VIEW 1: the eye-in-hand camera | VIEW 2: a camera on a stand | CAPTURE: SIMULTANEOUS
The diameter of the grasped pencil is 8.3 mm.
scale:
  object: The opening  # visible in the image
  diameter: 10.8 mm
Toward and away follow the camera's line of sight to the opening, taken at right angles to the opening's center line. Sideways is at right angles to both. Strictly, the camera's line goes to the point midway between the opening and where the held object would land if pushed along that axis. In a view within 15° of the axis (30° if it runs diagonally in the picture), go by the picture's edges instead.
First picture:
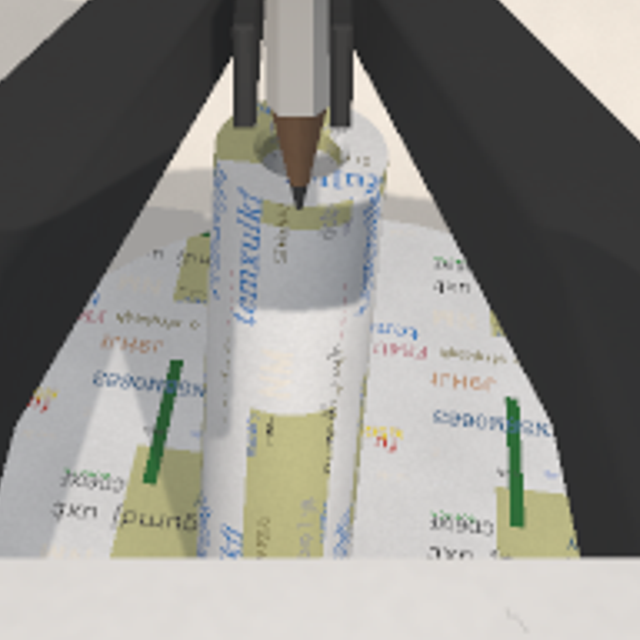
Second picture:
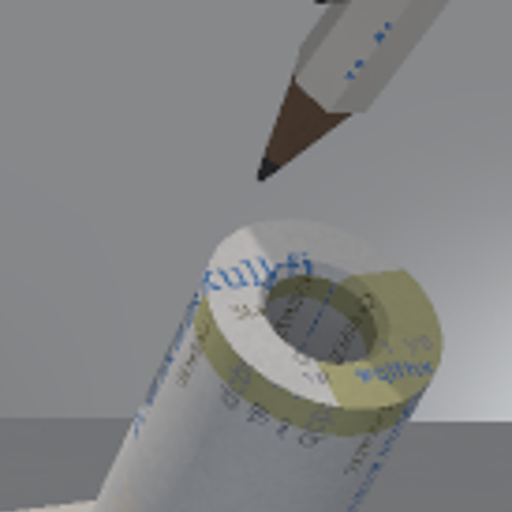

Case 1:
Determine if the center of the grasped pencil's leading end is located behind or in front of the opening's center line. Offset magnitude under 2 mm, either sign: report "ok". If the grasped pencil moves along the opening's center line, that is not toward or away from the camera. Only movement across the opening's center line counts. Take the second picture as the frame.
behind

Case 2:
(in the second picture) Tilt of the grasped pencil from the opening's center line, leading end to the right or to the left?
left

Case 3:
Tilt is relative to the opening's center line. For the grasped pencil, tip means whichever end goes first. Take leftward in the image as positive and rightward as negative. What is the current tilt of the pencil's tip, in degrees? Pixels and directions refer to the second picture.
8°

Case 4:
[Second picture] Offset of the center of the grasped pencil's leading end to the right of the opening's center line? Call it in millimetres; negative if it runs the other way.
-10.7

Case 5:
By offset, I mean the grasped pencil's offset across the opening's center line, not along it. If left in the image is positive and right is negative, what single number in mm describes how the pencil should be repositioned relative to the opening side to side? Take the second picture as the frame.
-10.7 mm
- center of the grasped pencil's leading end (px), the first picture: (299, 207)
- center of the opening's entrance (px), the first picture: (301, 148)
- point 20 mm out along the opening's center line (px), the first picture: (310, 17)
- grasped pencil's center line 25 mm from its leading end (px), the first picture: (298, 17)
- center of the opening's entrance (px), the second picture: (324, 312)
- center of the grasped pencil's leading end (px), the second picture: (260, 178)
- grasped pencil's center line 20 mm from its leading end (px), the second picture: (365, 35)
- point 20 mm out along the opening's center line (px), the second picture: (408, 151)
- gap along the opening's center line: 2.3 mm
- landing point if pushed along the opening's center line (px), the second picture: (251, 196)
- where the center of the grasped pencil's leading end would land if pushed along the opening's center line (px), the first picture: (298, 222)
